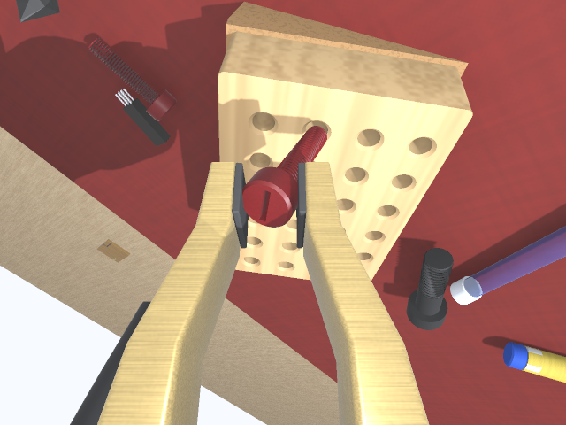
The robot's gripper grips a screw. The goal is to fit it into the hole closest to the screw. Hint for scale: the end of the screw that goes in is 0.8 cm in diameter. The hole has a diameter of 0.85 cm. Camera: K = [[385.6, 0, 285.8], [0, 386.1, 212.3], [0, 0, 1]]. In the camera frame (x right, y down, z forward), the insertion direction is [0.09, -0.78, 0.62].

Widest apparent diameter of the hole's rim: 23 px
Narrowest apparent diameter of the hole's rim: 18 px
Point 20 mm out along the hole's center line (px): [314, 170]
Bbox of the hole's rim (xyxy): [305, 123, 327, 141]
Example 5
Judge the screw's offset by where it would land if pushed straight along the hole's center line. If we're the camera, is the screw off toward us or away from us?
toward us
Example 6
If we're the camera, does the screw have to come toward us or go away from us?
away from us
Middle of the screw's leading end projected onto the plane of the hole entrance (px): [317, 123]
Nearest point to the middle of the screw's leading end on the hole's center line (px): [315, 144]
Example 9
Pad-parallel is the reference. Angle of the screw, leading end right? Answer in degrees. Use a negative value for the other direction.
22
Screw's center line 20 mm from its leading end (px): [297, 162]
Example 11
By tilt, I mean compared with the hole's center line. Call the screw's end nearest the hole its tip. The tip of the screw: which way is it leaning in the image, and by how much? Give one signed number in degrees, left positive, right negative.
-17°
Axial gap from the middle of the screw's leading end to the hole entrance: 0.7 cm
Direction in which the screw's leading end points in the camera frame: [0.37, -0.57, 0.74]
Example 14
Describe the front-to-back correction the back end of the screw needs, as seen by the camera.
Leaning away from the camera
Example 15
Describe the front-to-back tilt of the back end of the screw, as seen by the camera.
Leaning toward the camera
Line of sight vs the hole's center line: 40°
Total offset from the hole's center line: 0.4 cm
